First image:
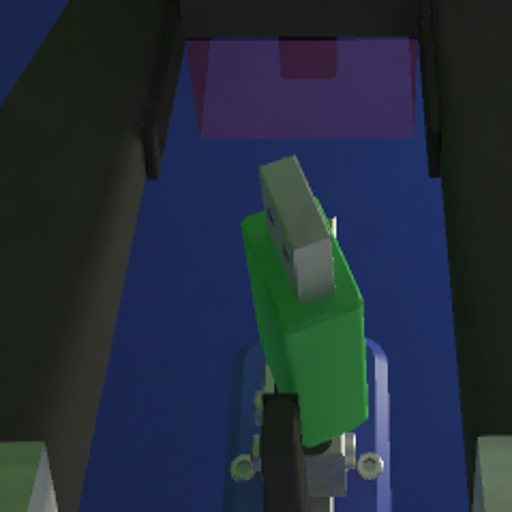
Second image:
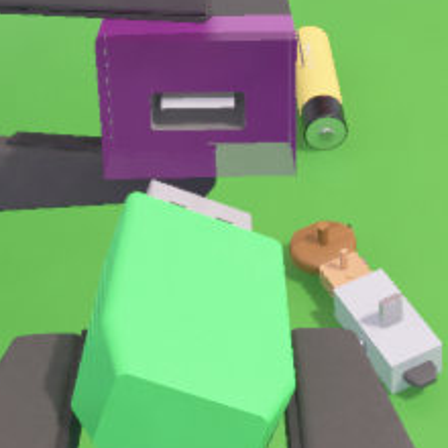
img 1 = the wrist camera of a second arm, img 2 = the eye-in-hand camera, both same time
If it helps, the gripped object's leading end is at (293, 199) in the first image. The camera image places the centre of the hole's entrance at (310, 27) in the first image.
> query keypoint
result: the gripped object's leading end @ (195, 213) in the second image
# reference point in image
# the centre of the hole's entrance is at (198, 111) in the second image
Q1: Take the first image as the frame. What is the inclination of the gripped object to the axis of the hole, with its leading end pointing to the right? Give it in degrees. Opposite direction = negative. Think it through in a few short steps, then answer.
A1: Leading end at (293, 199)
30 mm back along its center line: (308, 335)
If it were straight, that would be at (302, 334)
The difference has a component of 5.9 px to the right
At about 7.83 px/mm, that's 5.9 / 7.83 = 0.8 mm
Its rear end leans asin(0.8 / 30) = 2° that way, so its leading end points to the left
Answer: -2

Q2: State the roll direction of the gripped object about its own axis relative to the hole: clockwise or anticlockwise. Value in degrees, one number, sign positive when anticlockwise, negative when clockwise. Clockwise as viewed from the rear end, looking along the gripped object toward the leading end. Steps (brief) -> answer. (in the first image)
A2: Across its leading end, its midline runs from (274, 206) to (312, 193)
Matched to the hole, that would run from (273, 200) to (313, 199)
So it's rolled about 21° clockwise
Answer: -21

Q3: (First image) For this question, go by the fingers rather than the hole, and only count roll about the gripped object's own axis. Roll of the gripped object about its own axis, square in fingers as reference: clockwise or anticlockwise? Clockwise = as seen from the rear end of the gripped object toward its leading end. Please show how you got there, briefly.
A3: Across its leading end, its midline runs from (274, 206) to (312, 193)
Square in the fingers, that would run from (273, 200) to (313, 199)
So it's rolled about 21° clockwise
Answer: clockwise
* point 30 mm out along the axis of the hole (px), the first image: (318, 207)
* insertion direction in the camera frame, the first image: [0.01, -0.71, -0.70]
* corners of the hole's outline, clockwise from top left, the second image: (149, 93), (245, 91), (245, 129), (151, 130)
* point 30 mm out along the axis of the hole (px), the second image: (194, 196)
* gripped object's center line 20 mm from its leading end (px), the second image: (190, 288)
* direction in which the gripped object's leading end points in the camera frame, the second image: [-0.02, -0.46, 0.89]
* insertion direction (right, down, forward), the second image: [-0.02, -0.49, 0.87]
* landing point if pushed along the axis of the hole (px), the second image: (198, 130)
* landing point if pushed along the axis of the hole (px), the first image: (282, 27)
